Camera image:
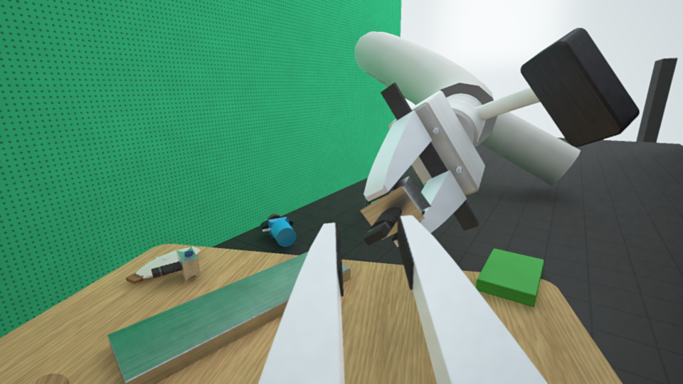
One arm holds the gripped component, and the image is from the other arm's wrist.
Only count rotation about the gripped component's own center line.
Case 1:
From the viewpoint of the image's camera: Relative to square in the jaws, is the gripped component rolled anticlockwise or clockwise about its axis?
Anticlockwise
